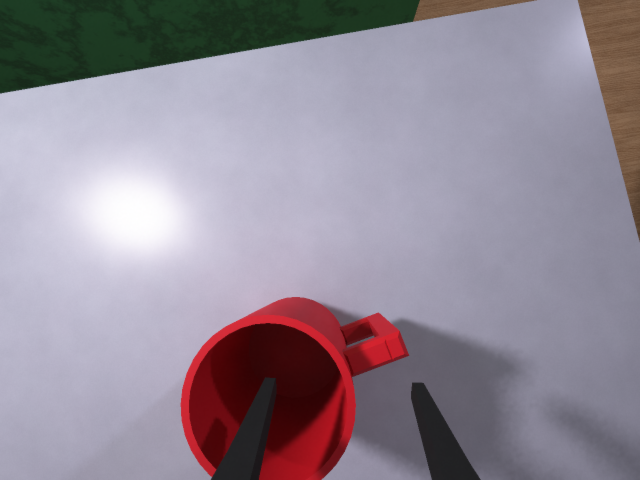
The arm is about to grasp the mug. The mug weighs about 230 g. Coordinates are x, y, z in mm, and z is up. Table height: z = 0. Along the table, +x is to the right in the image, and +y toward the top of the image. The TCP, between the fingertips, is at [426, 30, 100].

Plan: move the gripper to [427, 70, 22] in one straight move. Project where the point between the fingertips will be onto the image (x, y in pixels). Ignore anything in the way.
[340, 285]

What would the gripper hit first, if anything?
The mug

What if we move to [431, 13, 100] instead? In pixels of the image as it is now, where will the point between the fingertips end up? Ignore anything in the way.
[355, 429]

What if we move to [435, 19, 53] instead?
[356, 379]
